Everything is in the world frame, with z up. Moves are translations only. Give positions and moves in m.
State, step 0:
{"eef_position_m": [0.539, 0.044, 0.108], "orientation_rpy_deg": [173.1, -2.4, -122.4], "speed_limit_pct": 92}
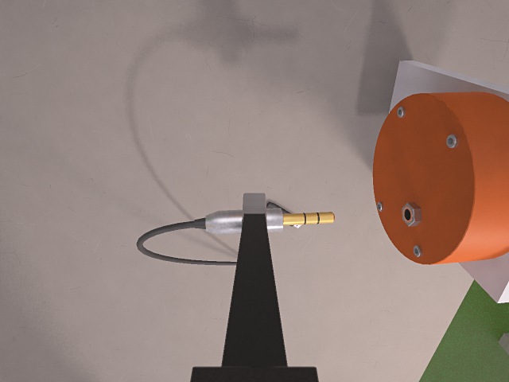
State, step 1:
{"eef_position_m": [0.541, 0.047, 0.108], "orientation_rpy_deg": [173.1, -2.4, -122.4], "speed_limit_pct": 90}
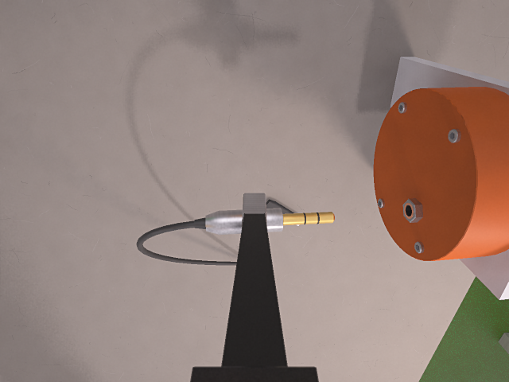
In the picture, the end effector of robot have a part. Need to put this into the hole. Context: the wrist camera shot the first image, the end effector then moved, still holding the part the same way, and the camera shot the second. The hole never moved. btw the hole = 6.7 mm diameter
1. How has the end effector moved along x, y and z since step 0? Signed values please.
[0.002, 0.003, 0.000]
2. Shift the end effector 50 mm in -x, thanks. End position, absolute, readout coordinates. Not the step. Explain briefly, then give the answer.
Now at [0.541, 0.047, 0.108]
Move by [-0.050, 0.000, 0.000]
x: 0.541 - 0.050 = 0.491
y: 0.047 + 0.000 = 0.047
z: 0.108 + 0.000 = 0.108
So: [0.491, 0.047, 0.108]
